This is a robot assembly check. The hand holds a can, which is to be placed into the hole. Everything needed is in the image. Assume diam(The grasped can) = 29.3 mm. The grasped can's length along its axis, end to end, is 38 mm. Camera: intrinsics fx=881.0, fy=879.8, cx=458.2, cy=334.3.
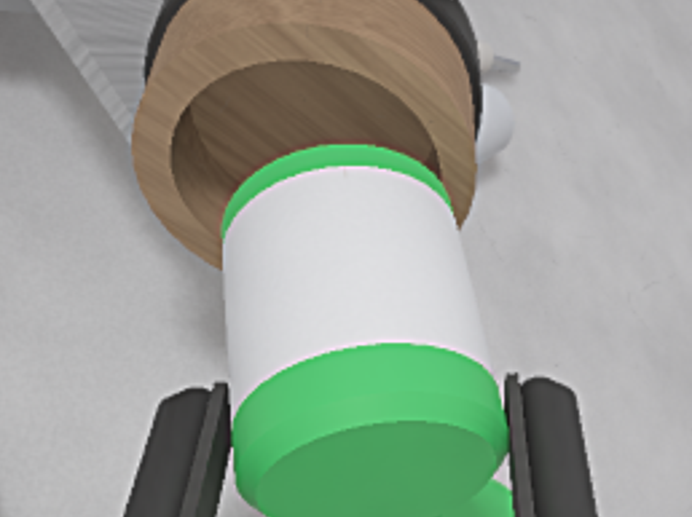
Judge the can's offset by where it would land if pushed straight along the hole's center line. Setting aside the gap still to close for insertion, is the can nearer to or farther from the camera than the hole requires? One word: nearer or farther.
farther

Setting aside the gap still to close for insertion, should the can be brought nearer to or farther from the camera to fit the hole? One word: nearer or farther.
nearer

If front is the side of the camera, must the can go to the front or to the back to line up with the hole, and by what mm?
To the front, 2.7 mm.

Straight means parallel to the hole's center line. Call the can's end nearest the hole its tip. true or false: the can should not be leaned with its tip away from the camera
false

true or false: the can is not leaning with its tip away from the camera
true

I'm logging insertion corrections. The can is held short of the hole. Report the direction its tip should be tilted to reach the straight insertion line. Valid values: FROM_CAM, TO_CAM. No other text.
FROM_CAM

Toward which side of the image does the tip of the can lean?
Left

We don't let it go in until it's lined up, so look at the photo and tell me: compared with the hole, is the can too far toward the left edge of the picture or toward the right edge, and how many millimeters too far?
Toward the right edge, 4.4 mm

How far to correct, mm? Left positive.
4.4 mm
